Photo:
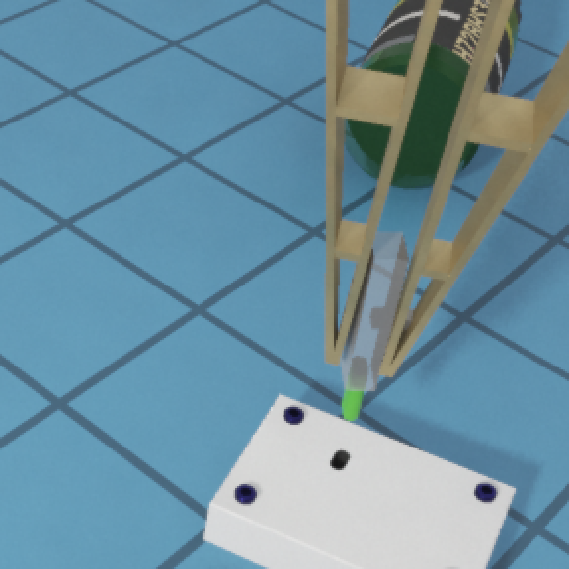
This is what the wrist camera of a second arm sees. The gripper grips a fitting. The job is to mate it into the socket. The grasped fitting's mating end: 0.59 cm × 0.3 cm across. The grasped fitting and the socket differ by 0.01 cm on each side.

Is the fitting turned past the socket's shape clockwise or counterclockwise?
counterclockwise
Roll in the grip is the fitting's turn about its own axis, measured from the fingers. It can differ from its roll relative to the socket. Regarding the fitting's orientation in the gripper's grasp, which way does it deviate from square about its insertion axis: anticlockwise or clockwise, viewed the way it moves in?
Anticlockwise
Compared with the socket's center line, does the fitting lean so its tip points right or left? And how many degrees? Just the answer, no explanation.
right, 2°
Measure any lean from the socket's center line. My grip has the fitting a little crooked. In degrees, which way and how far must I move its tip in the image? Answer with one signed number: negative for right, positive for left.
2°
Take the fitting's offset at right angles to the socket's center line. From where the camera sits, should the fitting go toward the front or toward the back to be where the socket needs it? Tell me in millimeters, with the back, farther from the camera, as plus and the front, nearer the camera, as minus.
-1 mm
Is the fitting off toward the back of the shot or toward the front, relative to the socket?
Toward the back
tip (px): (349, 411)
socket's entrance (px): (340, 460)
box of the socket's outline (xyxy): [330, 450, 349, 470]
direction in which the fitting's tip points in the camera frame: [-0.03, 0.68, 0.73]
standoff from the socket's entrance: 1.3 cm
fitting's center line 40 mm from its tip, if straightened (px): (395, 254)
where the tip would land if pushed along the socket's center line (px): (336, 454)
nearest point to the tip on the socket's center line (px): (352, 416)
